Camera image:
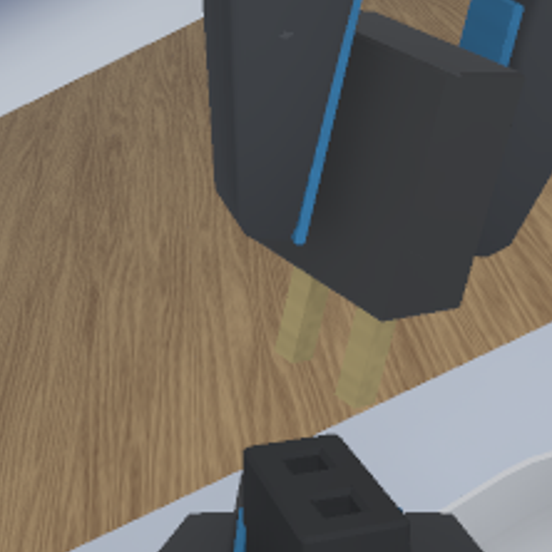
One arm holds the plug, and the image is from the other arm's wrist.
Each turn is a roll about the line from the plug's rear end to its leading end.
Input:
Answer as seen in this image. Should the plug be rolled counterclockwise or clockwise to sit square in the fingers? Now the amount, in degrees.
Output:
clockwise, 22 deg

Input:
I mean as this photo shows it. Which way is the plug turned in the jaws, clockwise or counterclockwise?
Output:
counterclockwise

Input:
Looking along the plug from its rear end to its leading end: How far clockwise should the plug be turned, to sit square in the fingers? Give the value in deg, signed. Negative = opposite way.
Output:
22

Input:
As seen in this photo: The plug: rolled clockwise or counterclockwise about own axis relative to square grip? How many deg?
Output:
counterclockwise, 22 deg
